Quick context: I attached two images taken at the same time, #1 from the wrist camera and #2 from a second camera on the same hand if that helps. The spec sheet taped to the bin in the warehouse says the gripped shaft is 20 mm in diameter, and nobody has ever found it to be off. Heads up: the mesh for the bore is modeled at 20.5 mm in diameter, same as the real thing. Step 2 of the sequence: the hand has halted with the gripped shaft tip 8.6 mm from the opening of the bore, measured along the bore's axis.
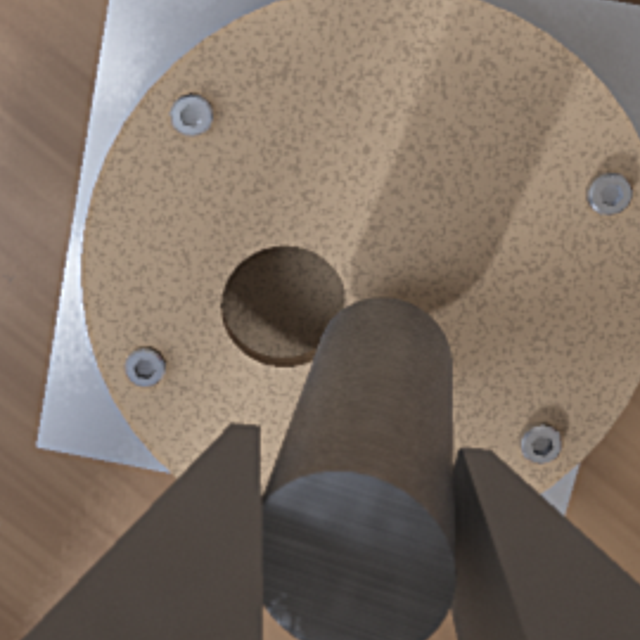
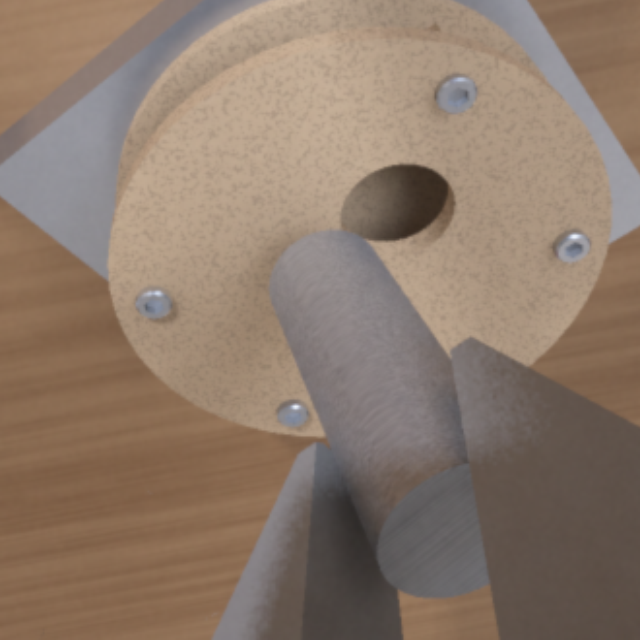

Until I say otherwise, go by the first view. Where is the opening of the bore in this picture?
[284, 307]

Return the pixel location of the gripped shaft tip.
[384, 360]

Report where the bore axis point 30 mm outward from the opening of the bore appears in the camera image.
[296, 377]

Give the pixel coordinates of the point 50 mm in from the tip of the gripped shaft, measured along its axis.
[353, 537]

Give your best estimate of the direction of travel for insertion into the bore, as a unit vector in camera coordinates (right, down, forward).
[0.05, -0.18, 0.98]

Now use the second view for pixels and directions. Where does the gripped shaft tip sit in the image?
[325, 281]

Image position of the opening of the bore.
[398, 212]

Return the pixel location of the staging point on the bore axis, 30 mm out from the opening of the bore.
[442, 333]

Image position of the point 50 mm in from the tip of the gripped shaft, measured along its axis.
[443, 496]

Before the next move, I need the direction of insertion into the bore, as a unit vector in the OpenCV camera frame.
[-0.09, -0.55, 0.83]

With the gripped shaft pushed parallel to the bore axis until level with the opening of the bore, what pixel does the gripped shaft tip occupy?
[318, 250]

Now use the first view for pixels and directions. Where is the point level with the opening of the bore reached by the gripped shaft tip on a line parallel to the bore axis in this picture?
[375, 341]

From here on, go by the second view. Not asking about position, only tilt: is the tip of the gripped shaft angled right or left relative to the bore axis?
Left

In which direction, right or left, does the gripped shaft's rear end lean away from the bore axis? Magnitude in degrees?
Right, 9.9°

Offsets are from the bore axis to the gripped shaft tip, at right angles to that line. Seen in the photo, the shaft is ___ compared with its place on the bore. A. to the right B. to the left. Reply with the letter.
B

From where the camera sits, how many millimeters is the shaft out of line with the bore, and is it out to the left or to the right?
15.5 mm, to the left

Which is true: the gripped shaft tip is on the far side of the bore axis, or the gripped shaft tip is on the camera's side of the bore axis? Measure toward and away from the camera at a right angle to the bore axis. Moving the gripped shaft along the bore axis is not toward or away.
Far side

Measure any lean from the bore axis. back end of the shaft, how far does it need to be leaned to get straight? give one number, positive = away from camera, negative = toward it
+7.6°
